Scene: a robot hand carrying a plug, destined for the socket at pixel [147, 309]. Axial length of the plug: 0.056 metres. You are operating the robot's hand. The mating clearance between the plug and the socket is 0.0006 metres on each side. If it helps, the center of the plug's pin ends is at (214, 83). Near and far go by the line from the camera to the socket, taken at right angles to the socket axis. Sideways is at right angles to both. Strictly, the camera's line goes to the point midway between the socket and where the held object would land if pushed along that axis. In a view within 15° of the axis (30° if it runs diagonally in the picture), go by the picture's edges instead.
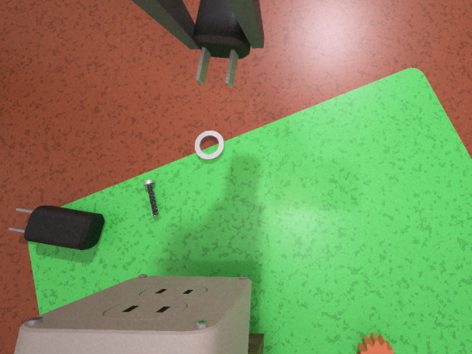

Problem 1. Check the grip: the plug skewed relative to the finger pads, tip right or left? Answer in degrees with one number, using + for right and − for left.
-6
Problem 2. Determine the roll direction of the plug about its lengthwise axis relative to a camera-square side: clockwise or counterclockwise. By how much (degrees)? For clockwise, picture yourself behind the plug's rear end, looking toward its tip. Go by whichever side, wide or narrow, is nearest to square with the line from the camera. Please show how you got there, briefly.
Across its tip, its midline runs from (198, 82) to (230, 85)
Square to the camera, that would run from (197, 80) to (231, 87)
So it's rolled about 23° clockwise
=> 23° clockwise
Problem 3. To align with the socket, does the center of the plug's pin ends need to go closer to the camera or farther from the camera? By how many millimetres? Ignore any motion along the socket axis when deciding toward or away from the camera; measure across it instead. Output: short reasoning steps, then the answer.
Tip at (214, 83), socket at (147, 309)
Gap along the axis ≈ 88.7 mm
Pushed straight in, it lands at (190, 321)
Its miss has a component of 17.1 px closer to the camera
Scale that way ≈ 0.87 px/mm
Offset = 17.1 / 0.87 = 19.7 mm
=> 19.7 mm farther
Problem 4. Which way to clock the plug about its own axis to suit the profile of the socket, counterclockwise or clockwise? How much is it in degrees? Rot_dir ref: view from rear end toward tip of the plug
3° counterclockwise
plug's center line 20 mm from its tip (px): (222, 40)
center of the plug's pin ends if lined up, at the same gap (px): (175, 93)
